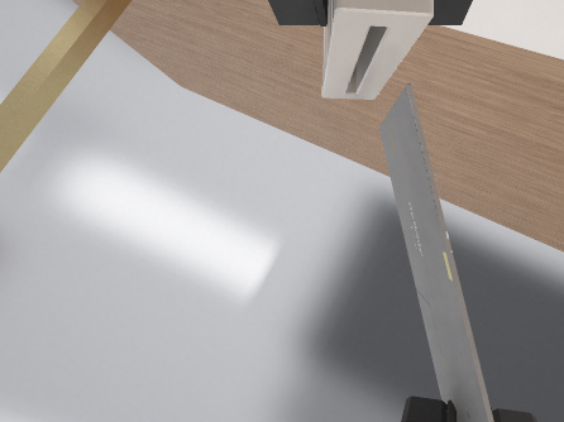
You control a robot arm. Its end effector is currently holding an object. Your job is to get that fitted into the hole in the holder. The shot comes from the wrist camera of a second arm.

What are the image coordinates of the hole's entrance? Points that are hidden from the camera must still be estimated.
(361, 69)

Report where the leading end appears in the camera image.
(390, 109)

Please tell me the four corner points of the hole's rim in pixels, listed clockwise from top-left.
(371, 27), (388, 28), (355, 94), (345, 94)

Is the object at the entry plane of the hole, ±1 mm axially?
No

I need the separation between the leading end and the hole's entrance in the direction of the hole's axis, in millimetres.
9

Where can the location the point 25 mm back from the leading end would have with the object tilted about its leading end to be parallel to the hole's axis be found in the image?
(390, 215)

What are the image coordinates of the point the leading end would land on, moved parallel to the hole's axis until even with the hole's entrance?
(390, 72)

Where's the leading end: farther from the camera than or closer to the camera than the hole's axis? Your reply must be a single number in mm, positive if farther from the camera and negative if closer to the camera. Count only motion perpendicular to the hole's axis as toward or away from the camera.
2

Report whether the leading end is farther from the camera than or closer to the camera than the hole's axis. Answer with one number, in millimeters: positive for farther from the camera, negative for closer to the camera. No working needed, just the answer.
2

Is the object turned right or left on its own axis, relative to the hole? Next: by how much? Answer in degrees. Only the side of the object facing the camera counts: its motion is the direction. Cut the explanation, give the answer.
3 degrees left

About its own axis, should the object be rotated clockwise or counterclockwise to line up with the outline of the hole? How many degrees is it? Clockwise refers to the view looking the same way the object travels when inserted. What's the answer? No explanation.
3 degrees clockwise

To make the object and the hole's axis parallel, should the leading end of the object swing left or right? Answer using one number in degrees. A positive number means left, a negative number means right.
-13

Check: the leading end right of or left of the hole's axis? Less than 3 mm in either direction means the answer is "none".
Right

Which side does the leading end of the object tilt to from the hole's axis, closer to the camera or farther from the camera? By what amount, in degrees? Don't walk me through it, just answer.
1 degree closer
